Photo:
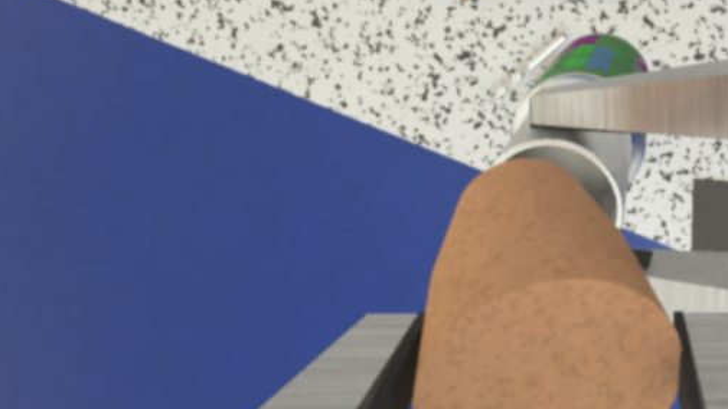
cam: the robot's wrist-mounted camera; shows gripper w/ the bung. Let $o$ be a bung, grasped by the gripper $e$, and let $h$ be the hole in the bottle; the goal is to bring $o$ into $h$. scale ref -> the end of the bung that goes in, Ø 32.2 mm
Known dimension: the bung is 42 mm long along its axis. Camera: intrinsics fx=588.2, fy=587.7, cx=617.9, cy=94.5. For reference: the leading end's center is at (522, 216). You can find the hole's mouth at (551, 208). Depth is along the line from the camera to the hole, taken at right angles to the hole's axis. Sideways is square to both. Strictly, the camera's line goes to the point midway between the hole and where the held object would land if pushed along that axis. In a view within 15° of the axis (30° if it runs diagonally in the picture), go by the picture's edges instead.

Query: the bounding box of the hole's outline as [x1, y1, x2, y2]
[485, 146, 617, 266]
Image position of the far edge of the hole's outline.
(527, 261)
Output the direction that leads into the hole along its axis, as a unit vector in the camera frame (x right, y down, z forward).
[0.07, -0.27, 0.96]
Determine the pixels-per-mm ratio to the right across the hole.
4.0
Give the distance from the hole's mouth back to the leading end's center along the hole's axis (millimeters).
31
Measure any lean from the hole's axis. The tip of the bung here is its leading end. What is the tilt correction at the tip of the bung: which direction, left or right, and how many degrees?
Right, 19°
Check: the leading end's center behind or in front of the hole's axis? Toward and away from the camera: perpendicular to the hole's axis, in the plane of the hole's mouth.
in front
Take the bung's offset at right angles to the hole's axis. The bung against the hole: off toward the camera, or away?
toward the camera
